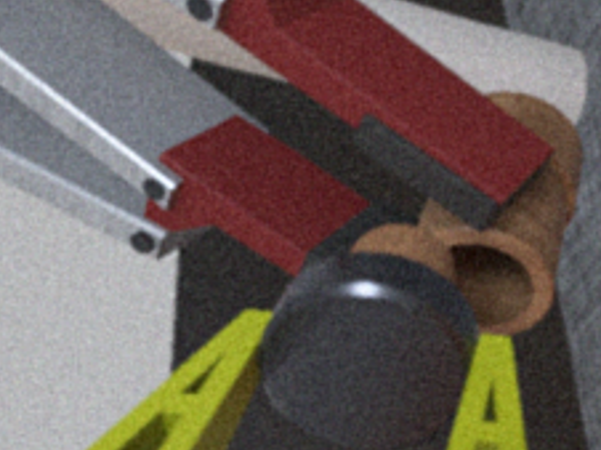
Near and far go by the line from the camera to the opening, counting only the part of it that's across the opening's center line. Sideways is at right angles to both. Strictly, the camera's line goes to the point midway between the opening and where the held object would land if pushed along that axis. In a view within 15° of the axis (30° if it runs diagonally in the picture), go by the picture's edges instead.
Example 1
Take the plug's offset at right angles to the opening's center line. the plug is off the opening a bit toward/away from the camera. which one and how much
toward, 15.1 mm

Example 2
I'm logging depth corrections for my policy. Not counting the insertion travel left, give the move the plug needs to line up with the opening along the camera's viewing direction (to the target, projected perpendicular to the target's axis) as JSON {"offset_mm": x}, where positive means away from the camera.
{"offset_mm": 15.1}

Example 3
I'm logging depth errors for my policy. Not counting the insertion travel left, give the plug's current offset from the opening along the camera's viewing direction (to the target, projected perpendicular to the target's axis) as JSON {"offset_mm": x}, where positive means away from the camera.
{"offset_mm": -15.1}

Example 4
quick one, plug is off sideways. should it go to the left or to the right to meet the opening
to the right

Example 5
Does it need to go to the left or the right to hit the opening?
right

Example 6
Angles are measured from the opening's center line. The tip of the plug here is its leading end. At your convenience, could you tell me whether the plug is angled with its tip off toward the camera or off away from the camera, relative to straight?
Away

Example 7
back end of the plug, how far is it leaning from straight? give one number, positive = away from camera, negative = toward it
-10.8°

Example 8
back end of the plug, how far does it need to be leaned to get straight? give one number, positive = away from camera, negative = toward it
+10.8°
